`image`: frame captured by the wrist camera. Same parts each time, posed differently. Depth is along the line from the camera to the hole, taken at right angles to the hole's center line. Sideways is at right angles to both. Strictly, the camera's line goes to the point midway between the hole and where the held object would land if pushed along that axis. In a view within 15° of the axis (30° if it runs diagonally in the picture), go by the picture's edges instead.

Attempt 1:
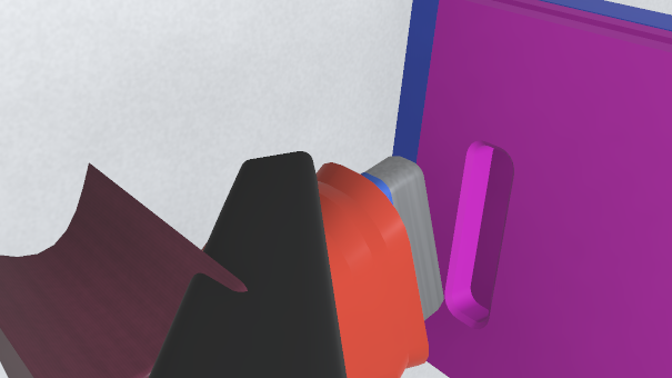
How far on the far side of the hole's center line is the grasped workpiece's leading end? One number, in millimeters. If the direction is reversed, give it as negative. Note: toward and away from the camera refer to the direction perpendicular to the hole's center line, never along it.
3.4

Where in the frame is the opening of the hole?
[477, 236]

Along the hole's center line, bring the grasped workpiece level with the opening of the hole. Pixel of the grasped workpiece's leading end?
[454, 220]

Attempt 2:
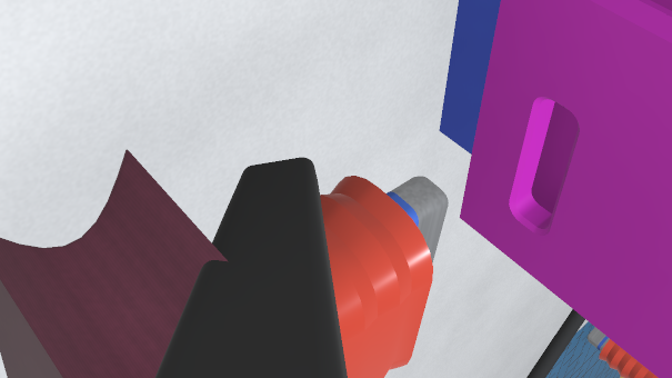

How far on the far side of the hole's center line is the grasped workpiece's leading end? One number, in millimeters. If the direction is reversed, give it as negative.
0.4

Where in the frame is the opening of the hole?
[541, 169]

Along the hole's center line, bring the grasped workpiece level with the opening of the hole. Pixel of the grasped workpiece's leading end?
[532, 160]

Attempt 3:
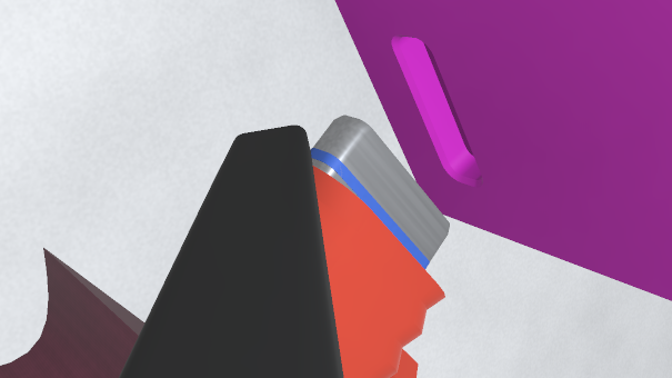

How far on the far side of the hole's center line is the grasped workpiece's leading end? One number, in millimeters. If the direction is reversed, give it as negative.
-5.0

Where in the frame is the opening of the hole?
[438, 114]

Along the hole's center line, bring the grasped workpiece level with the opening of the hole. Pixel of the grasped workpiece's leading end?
[461, 113]

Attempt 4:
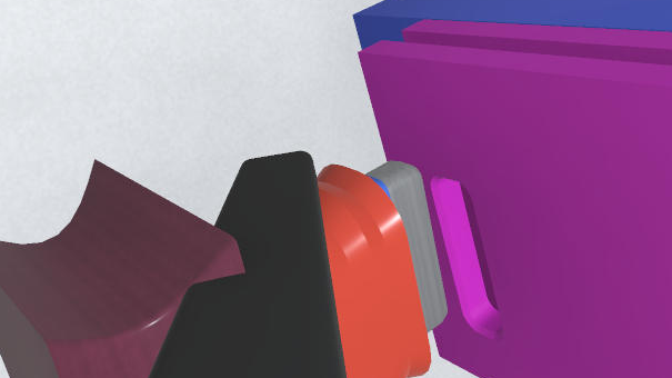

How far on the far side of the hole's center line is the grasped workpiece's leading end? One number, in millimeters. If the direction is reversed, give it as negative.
-5.0

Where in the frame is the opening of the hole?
[467, 259]

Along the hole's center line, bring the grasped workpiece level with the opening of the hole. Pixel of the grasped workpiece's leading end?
[457, 214]

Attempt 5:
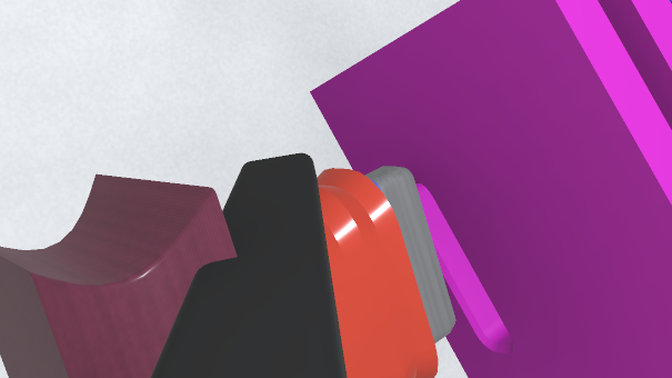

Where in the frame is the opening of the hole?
[454, 267]

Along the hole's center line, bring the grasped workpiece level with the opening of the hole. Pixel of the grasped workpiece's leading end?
[437, 235]

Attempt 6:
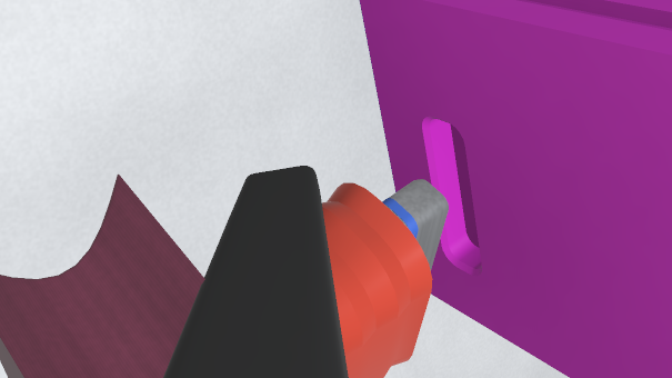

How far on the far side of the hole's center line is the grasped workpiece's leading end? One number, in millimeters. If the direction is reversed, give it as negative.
-2.1

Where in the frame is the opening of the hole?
[452, 198]

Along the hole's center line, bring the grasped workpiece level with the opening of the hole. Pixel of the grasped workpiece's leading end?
[467, 206]

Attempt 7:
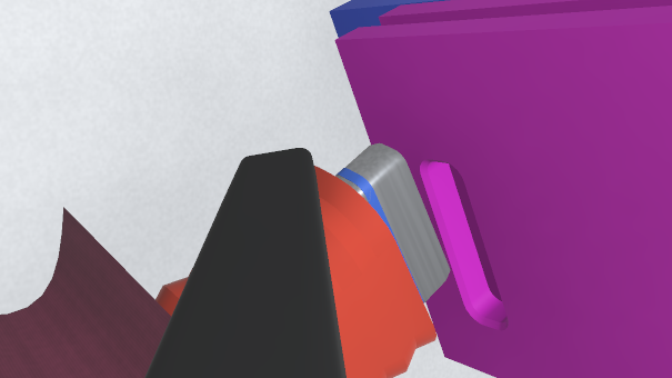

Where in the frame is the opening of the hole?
[463, 246]

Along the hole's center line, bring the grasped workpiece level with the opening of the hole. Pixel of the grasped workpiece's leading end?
[440, 190]

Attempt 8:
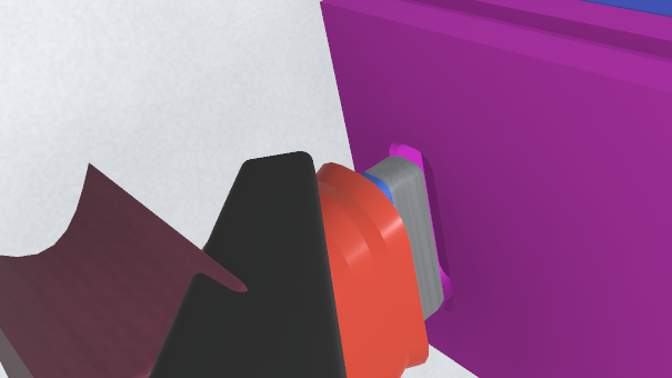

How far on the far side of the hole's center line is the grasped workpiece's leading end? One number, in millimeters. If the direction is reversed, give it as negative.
0.0

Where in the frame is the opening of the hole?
[422, 229]

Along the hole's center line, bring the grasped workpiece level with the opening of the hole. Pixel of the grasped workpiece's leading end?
[422, 229]
